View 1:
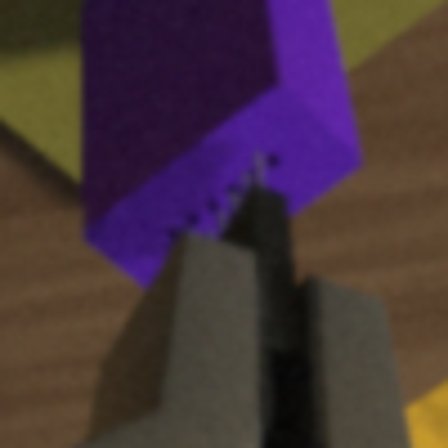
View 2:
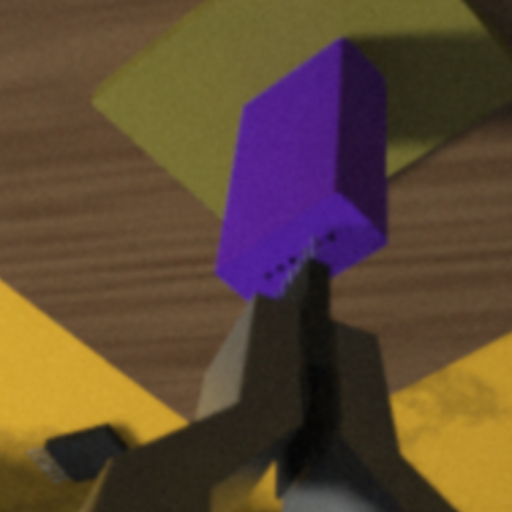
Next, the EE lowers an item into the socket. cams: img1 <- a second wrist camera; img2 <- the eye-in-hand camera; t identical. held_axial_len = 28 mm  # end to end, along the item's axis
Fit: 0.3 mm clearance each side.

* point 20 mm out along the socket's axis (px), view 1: (234, 343)
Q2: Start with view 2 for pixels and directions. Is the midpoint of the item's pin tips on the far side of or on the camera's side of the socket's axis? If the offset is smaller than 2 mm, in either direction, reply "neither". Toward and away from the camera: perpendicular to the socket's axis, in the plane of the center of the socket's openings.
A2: neither
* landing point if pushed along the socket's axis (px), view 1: (226, 195)
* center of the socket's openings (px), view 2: (300, 257)
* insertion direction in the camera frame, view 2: [0.03, -0.69, 0.72]
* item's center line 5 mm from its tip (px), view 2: (295, 287)
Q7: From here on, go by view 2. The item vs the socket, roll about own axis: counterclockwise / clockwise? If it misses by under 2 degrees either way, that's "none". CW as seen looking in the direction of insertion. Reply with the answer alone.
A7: counterclockwise
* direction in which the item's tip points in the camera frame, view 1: [-0.07, -0.65, 0.76]
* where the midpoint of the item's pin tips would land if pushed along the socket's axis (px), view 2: (296, 259)
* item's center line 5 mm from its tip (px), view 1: (229, 237)
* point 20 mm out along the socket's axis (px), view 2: (292, 350)
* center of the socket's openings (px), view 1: (220, 199)
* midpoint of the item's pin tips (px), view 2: (296, 265)
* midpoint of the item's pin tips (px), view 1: (227, 203)
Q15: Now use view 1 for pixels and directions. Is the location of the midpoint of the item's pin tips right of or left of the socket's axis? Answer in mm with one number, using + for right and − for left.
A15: 1
